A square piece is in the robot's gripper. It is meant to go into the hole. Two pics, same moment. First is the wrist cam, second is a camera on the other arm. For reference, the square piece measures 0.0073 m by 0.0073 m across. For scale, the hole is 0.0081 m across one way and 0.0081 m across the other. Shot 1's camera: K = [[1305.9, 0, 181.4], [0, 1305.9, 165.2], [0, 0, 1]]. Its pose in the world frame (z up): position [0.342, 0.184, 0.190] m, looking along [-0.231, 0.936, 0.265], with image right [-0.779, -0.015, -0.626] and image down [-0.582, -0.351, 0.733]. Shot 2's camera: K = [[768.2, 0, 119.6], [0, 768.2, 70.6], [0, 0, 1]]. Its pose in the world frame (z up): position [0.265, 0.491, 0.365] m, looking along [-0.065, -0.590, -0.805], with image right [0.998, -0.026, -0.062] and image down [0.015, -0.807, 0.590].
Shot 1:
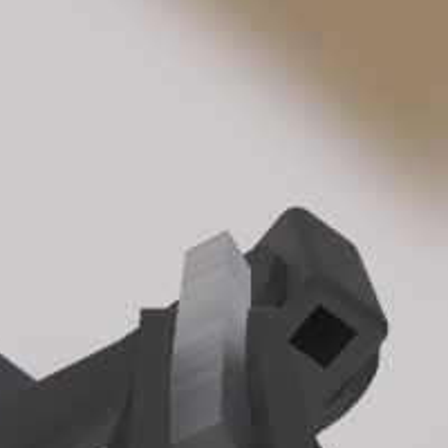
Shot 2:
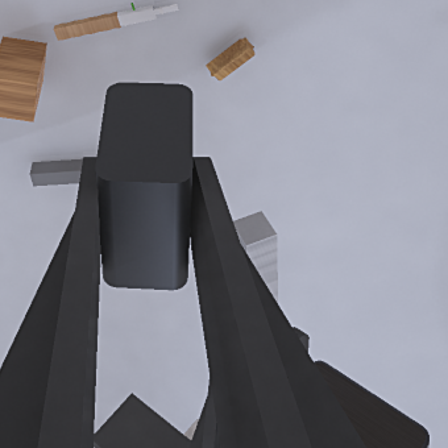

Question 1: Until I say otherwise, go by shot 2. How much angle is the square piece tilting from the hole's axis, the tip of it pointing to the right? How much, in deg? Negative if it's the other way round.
-6

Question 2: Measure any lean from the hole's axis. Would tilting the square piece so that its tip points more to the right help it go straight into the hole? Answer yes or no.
yes

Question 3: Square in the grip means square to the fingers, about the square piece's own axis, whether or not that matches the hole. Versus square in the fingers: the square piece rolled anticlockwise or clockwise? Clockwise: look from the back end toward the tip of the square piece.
anticlockwise

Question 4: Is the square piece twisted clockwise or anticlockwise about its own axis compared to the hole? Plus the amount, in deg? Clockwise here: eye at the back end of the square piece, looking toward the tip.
clockwise, 23°

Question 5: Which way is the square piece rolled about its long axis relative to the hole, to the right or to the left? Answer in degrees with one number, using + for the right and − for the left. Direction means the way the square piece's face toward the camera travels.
23
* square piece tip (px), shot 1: (218, 260)
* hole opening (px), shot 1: (322, 336)
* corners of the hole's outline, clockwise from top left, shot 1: (319, 304), (358, 332), (325, 368), (286, 341)
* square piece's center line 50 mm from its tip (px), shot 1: (209, 405)
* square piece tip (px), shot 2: (254, 227)
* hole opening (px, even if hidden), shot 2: (151, 220)
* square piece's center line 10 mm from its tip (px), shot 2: (255, 257)
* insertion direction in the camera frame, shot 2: [-0.03, -0.79, -0.61]
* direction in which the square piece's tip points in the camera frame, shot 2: [-0.13, -0.78, -0.61]
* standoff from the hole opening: 2.4 mm
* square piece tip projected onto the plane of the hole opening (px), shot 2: (254, 220)
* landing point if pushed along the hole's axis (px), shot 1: (217, 254)

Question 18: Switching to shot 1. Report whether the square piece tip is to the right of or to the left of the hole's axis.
left

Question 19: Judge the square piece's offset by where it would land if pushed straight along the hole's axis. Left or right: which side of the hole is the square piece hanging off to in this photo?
left
